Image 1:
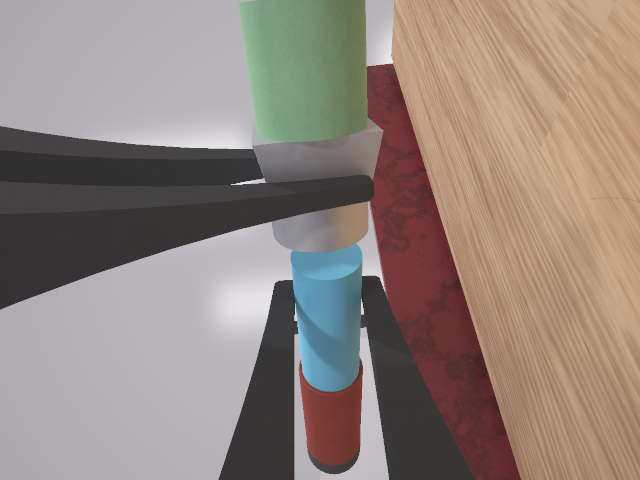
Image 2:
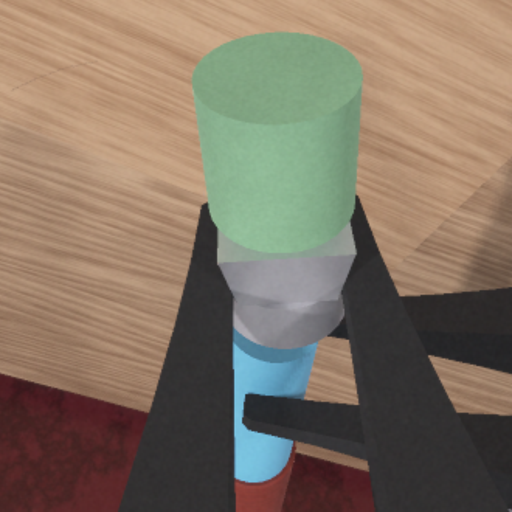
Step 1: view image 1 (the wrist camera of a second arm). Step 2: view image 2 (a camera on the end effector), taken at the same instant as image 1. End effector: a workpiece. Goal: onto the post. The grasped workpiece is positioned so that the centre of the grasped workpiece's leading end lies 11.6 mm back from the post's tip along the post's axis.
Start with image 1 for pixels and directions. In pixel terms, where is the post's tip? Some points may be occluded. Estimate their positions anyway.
(326, 255)
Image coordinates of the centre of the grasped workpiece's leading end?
(320, 229)
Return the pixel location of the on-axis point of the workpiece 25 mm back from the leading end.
(314, 146)
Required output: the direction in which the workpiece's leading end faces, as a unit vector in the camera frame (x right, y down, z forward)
[0.07, 0.87, 0.48]
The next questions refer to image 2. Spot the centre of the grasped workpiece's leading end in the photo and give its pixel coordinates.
(285, 295)
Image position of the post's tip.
(273, 320)
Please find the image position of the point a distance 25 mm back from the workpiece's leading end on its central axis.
(282, 217)
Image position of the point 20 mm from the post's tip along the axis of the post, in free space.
(283, 264)
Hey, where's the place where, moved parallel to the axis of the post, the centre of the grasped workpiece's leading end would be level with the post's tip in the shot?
(279, 326)
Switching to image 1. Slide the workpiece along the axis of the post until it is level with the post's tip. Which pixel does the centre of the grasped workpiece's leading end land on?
(322, 258)
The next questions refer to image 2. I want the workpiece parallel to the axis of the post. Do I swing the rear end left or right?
right
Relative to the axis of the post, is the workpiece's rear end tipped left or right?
left
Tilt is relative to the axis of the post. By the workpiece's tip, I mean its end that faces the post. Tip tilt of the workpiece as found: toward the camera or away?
As found, the tip is tilted 3° away from the camera.
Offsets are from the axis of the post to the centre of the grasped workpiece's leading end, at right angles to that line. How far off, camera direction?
1.3 mm too close to the camera.
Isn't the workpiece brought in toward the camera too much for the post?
Yes
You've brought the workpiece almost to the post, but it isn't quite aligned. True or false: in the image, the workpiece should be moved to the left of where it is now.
True
